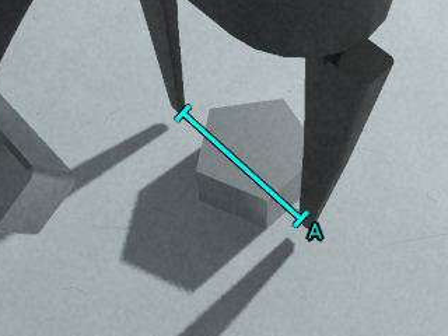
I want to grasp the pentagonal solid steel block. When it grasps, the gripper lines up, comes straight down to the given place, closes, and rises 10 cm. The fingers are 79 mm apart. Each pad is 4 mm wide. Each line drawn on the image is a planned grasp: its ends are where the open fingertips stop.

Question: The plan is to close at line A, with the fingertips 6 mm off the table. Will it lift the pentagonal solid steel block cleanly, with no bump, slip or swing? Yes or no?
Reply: Yes
